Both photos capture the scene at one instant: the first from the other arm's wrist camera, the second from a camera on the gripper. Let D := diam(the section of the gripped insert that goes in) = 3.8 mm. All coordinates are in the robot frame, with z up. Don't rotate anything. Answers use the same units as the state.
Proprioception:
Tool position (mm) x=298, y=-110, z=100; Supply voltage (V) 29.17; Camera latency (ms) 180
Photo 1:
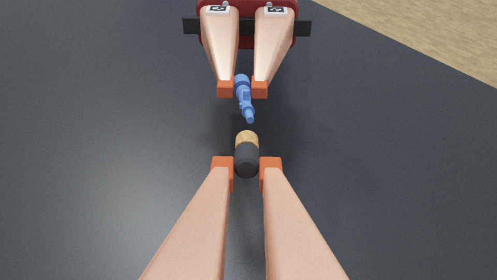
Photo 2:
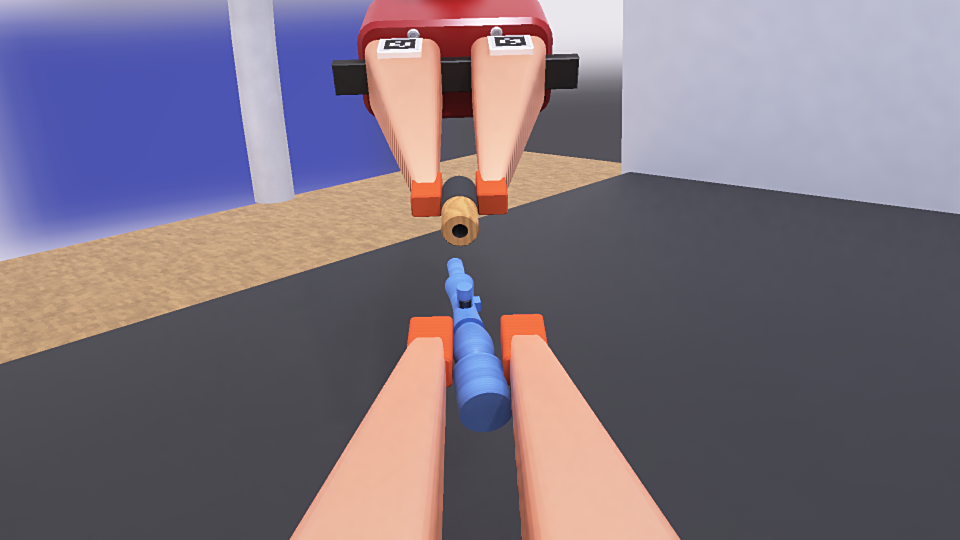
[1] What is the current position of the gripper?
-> x=298, y=-110, z=100

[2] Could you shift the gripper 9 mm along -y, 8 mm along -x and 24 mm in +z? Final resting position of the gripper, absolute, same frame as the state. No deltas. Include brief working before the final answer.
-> Now at x=298, y=-110, z=100
Move by x=-8, y=-9, z=24
x: 298 - 8 = 290
y: -110 - 9 = -119
z: 100 + 24 = 124
=> x=290, y=-119, z=124

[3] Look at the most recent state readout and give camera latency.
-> 180 ms
